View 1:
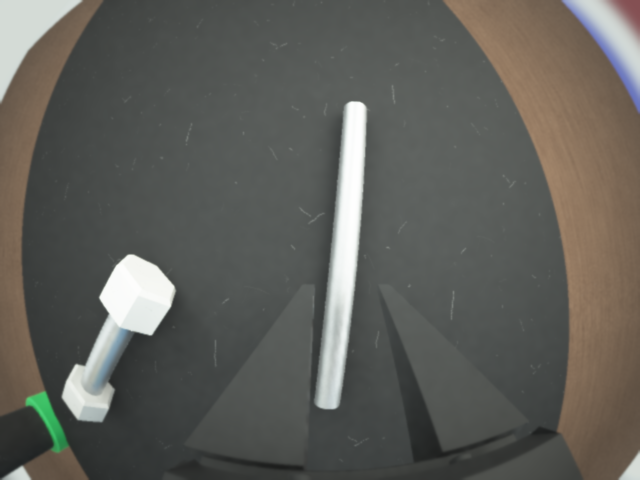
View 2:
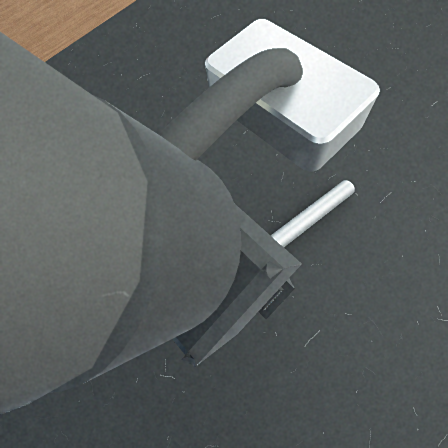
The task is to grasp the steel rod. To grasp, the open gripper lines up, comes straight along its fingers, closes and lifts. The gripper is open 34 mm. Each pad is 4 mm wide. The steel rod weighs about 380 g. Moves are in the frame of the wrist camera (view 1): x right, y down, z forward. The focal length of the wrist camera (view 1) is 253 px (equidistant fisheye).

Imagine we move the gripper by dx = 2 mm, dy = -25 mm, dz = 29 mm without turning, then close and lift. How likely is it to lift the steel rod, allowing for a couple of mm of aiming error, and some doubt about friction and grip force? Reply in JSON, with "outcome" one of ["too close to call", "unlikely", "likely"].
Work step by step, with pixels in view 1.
Open fingertips: (319, 239) and (371, 240)
Their height above the table: 6 mm
Way in: clear.
The fingers overlap it by 14 mm from their tips.
Width at the pads: 17 mm
Once gripped, the pads press on it about 5° from head-on.
Weight: about 380 g
Center of mass: (344, 249)
The pads can hold that.
Answer: {"outcome": "likely"}

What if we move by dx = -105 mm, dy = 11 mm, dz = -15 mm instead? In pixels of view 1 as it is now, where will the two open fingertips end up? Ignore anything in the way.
(136, 301) and (182, 308)

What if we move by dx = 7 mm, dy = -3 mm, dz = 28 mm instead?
(326, 273) and (378, 273)

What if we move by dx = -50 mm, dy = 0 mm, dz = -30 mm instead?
(201, 295) and (274, 300)

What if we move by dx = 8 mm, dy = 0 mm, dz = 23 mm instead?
(328, 280) and (382, 280)
